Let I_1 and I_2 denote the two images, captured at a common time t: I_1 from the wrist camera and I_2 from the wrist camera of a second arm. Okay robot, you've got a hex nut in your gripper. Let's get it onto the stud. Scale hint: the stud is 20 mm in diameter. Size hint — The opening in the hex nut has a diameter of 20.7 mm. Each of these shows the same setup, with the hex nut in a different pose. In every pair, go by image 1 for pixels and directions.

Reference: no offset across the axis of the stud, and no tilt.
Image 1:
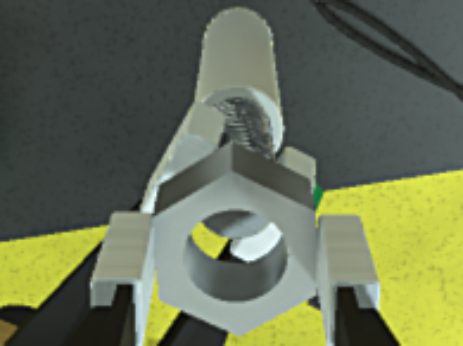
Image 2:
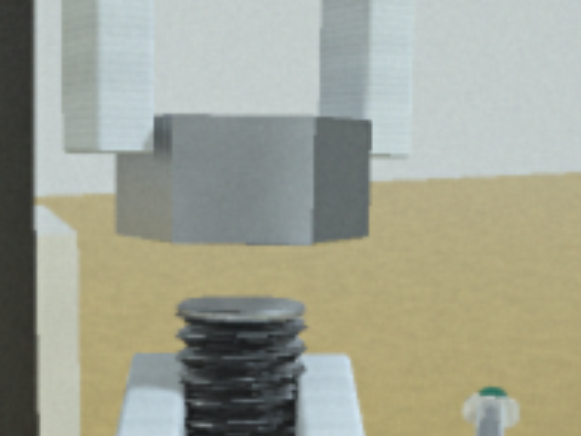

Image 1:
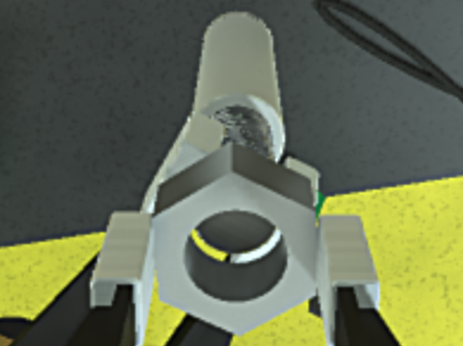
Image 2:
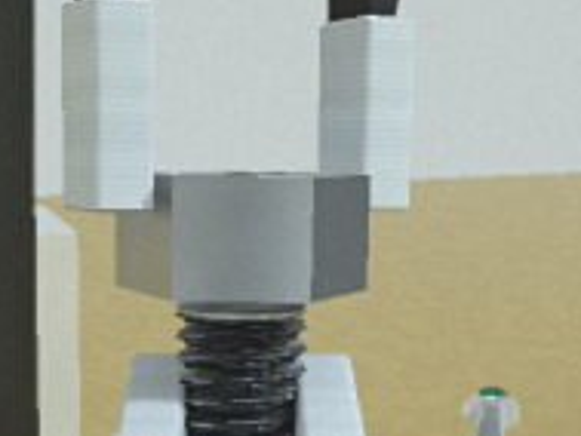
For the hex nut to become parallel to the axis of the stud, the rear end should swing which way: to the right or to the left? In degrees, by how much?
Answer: 0.0°

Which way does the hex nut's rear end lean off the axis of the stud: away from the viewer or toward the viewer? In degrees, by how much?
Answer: 0.4° away
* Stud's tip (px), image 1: (236, 216)
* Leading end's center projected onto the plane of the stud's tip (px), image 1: (236, 216)
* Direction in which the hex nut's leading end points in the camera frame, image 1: [0.01, -0.41, 0.91]
